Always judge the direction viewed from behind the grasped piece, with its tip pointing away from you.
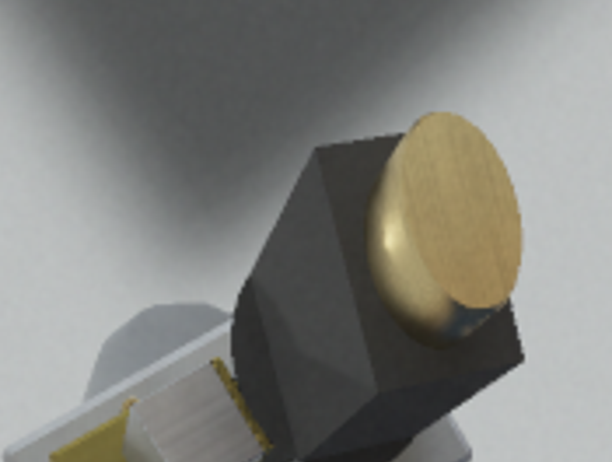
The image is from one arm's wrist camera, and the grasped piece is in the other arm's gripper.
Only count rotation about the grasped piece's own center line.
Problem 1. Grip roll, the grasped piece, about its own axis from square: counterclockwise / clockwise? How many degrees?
17° counterclockwise

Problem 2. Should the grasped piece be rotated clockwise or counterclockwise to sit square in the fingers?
Clockwise

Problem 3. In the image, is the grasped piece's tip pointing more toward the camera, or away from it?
Toward
